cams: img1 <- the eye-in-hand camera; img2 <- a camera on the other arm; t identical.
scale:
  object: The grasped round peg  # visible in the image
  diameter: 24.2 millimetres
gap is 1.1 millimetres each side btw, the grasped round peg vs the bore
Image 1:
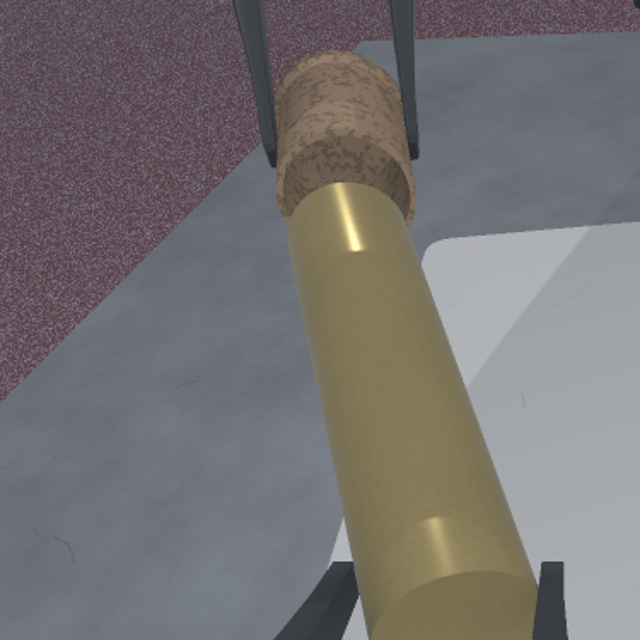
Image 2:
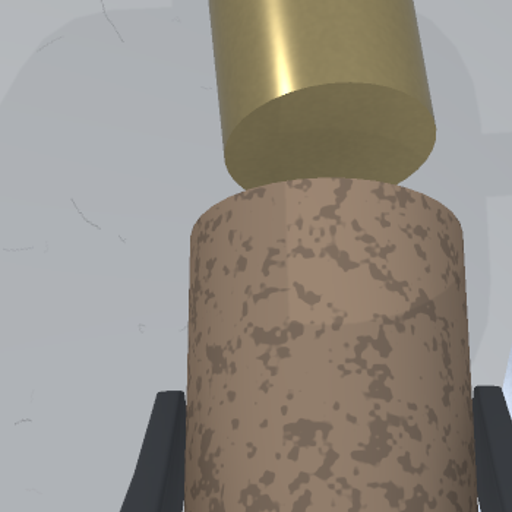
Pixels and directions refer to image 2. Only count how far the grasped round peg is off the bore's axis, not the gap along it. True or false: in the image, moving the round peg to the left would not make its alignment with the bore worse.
True
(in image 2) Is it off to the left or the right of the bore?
right
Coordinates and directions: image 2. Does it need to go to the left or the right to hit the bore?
left
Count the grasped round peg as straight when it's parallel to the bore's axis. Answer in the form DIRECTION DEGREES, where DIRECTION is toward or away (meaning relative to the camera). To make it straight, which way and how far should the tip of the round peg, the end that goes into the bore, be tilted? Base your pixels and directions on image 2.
away 3
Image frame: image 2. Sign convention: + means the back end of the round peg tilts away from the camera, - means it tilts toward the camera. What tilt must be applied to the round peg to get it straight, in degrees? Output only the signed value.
-3
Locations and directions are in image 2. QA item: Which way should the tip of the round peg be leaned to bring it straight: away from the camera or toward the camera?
The tip should be leaned 3° away from the camera.
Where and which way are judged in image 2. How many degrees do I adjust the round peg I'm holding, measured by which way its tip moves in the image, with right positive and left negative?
-6°
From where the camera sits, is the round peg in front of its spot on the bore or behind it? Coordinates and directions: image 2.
behind
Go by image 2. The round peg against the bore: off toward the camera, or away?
away
